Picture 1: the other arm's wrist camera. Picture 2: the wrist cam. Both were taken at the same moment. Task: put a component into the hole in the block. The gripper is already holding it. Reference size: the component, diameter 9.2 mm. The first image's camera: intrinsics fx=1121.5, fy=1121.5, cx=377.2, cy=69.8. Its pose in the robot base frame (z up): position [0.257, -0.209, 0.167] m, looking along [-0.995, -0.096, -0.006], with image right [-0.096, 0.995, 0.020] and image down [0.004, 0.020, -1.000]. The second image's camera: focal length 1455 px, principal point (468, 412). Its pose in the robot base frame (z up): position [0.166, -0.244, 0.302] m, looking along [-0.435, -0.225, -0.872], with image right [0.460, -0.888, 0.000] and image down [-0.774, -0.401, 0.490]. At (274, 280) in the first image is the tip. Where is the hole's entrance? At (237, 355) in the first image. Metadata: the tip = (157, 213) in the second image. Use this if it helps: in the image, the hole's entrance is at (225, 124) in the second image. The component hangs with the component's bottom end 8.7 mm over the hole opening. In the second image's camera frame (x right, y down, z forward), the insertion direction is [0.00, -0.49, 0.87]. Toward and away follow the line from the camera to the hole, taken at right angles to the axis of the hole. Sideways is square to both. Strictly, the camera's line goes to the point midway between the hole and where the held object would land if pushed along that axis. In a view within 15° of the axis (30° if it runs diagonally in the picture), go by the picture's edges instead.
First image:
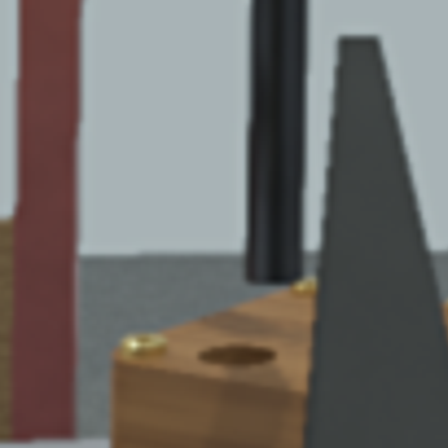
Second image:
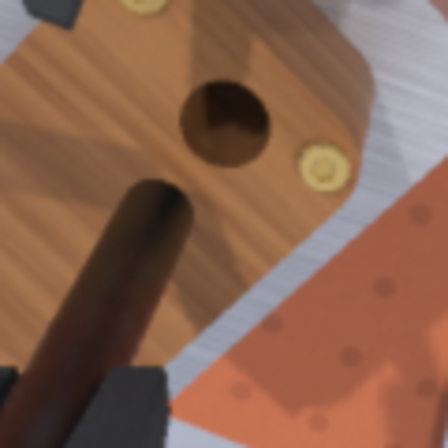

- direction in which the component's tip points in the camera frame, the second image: [0.00, -0.49, 0.87]
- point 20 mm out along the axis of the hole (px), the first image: (240, 215)
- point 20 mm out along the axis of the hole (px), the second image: (199, 180)
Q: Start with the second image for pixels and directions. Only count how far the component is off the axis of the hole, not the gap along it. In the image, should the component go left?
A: No
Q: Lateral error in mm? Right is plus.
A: -2.7 mm
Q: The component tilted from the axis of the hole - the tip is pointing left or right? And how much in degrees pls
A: 0°
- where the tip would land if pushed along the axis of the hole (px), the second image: (169, 188)
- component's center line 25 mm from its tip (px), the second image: (114, 299)
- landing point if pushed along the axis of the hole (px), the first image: (273, 337)
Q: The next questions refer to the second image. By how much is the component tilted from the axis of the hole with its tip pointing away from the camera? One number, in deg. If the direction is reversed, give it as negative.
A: 0
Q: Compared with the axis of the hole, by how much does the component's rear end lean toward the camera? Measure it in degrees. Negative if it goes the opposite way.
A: 0
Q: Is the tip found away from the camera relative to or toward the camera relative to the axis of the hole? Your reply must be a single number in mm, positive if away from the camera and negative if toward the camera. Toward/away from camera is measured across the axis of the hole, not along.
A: 11.2
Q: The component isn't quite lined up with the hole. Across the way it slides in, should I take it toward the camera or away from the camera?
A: toward
